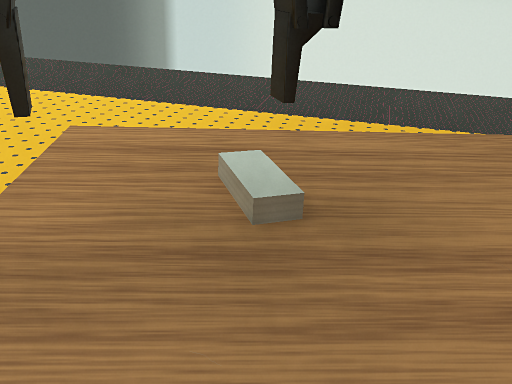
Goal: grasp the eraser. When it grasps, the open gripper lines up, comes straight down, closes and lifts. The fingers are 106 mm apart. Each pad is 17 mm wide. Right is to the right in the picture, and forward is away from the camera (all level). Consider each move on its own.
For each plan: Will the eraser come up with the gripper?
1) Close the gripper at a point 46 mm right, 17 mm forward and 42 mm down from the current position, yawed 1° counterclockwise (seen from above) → Yes.
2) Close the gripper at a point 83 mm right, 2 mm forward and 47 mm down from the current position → No.
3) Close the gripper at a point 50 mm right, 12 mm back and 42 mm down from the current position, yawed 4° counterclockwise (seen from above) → Yes.
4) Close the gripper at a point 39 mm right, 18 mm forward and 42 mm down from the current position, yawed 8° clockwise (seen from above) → Yes.
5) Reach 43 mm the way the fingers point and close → No.
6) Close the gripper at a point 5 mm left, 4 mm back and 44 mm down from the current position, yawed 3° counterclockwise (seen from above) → No.
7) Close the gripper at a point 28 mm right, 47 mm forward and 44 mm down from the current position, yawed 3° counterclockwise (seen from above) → Yes.
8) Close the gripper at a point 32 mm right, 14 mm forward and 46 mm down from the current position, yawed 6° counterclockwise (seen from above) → Yes.
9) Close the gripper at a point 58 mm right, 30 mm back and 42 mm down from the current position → No.
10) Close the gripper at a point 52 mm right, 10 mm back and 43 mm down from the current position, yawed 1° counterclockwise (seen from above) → Yes.
